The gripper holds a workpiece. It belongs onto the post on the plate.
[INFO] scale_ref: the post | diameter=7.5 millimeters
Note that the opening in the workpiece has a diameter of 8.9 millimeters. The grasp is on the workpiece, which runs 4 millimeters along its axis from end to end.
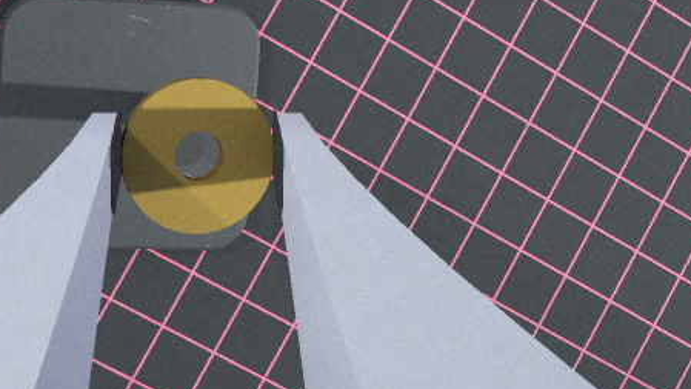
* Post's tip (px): (185, 146)
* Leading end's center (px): (194, 152)
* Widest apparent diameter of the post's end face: 40 px
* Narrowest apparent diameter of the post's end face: 38 px
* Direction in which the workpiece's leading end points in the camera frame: [-0.19, 0.01, 0.98]
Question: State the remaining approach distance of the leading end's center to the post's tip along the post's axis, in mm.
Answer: Can't tell exactly from nearly end-on: roughly 5 to 27 mm. A side view would settle it.
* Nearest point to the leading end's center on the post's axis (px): (195, 158)
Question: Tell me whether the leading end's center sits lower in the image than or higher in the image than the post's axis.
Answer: Higher
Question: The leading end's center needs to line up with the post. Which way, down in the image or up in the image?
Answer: Down
